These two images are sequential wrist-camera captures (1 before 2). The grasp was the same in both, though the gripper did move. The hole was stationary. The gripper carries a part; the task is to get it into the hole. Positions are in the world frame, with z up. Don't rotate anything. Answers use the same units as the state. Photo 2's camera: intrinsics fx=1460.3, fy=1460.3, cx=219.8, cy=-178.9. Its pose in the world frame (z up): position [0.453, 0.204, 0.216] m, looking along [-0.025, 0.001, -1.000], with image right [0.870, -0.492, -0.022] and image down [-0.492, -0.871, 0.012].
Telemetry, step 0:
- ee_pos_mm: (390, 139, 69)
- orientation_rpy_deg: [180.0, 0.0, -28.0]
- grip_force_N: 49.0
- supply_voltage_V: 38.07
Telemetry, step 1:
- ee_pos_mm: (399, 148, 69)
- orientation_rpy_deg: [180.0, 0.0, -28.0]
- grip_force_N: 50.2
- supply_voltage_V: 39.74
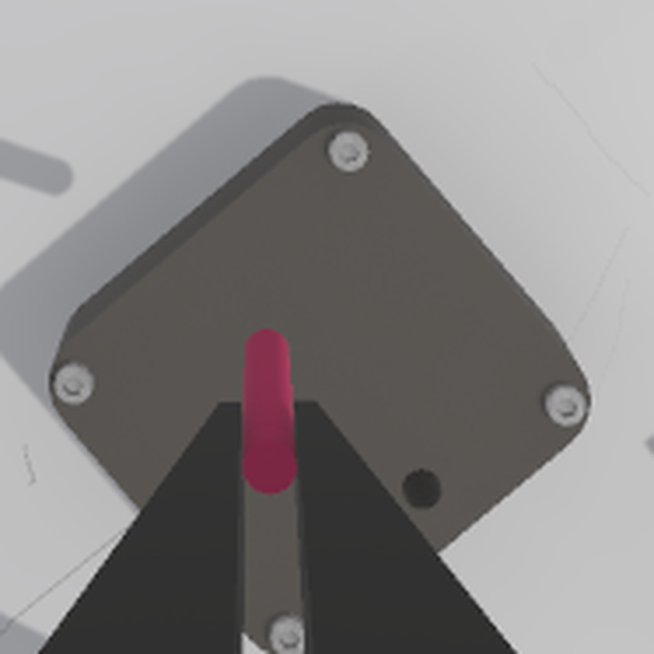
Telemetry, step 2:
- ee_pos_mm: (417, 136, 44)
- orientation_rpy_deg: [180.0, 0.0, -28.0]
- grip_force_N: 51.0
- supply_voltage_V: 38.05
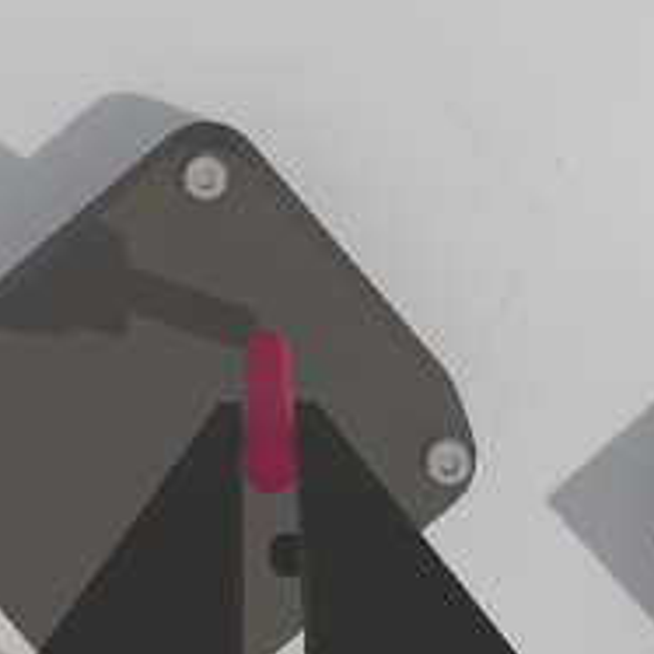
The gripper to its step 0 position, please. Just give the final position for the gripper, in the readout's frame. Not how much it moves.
(390, 139, 69)

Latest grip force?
51.0 N

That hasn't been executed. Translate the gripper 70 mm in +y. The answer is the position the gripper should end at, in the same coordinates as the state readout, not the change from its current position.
(417, 206, 44)
